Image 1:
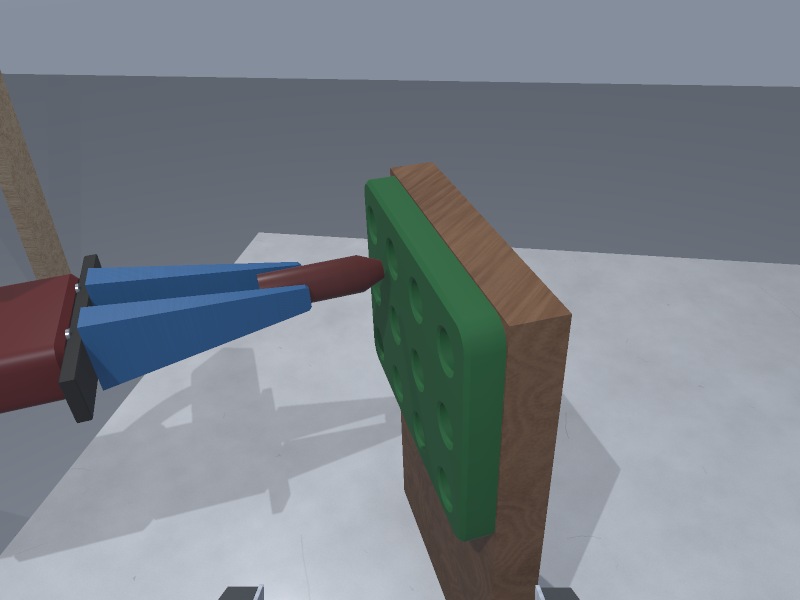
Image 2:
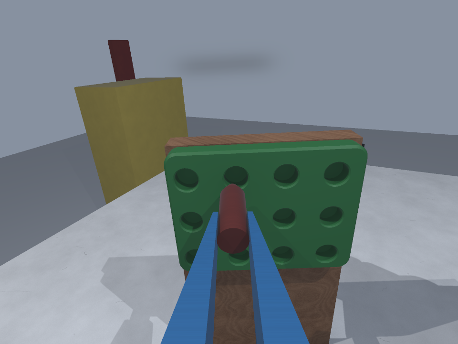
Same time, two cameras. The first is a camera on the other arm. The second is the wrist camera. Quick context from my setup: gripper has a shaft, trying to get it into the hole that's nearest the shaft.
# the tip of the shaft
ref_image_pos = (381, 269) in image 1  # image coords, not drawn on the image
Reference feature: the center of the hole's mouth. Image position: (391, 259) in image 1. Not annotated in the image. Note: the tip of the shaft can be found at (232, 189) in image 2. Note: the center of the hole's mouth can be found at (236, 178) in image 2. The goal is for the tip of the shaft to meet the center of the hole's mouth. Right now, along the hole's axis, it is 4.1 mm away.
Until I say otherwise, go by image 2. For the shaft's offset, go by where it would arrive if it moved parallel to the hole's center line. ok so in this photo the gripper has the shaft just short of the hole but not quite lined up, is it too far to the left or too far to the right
too far to the left
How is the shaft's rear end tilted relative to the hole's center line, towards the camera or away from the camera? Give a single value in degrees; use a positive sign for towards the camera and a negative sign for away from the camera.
-2
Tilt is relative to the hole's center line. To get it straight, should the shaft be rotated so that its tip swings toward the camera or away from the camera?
Away from the camera
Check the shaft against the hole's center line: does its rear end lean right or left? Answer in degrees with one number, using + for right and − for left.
0
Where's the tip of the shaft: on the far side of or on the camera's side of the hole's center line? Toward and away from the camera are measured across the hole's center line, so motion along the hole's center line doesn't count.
Far side
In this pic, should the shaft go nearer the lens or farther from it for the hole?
Nearer
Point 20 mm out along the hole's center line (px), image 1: (348, 266)
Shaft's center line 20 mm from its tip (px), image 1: (339, 277)
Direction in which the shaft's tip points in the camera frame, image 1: [0.96, -0.20, 0.20]
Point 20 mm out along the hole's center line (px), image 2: (236, 191)
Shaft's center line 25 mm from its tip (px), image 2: (232, 208)
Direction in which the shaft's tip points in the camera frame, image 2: [0.00, -0.44, 0.90]
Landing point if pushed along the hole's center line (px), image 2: (232, 186)
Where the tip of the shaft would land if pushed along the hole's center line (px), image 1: (390, 267)
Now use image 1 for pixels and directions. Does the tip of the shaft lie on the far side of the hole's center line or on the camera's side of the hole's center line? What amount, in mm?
6 mm to the far side
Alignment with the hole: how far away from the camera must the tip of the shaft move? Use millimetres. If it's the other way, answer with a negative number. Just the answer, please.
-6
